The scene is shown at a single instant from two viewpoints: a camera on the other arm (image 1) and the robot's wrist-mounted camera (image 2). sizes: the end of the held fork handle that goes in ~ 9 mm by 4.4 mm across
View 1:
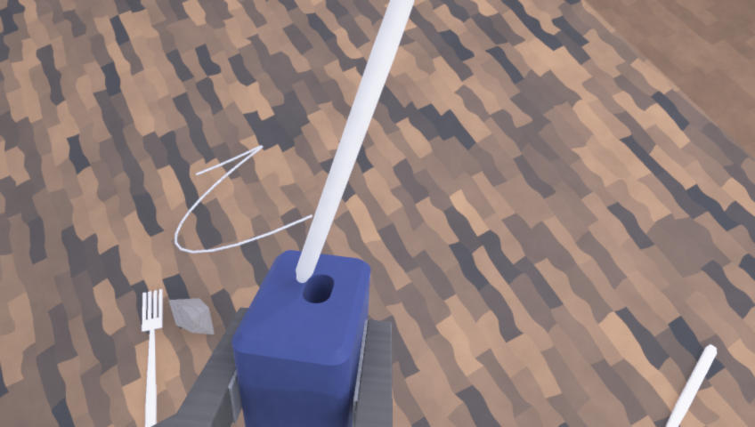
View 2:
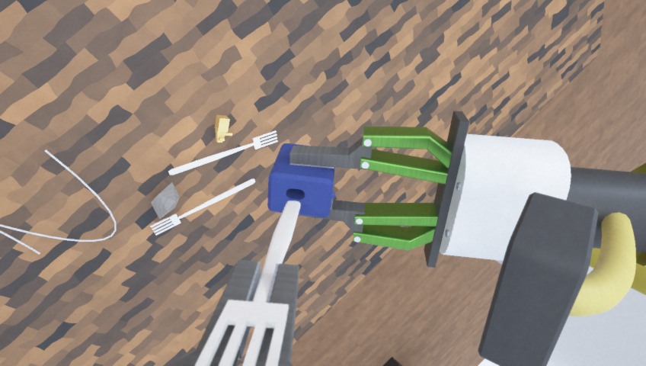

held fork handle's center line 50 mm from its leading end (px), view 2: [285, 228]
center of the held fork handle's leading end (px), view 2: [294, 202]
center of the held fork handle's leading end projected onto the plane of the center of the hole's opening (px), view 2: [294, 200]
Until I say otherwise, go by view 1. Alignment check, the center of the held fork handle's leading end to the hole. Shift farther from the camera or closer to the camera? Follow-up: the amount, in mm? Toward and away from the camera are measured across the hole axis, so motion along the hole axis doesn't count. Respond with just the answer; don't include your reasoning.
closer, 1.3 mm
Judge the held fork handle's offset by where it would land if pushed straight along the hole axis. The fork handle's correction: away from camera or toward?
Toward the camera.
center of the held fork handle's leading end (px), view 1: [302, 275]
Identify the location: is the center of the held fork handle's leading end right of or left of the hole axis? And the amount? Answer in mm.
left, 4.2 mm
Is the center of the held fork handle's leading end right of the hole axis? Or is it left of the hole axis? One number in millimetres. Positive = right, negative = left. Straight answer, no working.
-4.2
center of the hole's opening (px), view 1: [318, 288]
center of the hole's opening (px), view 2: [295, 194]
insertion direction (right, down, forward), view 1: [-0.06, 0.85, 0.52]
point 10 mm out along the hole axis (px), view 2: [293, 202]
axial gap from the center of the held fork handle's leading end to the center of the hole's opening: 3.5 mm
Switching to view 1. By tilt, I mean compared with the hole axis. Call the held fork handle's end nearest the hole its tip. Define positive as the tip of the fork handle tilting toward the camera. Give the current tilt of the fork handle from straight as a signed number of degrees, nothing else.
-6
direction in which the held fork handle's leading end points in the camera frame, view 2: [0.01, -0.20, 0.98]
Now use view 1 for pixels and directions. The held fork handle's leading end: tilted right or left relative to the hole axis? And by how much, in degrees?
left, 16 degrees
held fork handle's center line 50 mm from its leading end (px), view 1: [363, 108]
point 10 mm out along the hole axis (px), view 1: [318, 258]
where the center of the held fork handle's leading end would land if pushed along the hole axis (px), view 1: [303, 285]
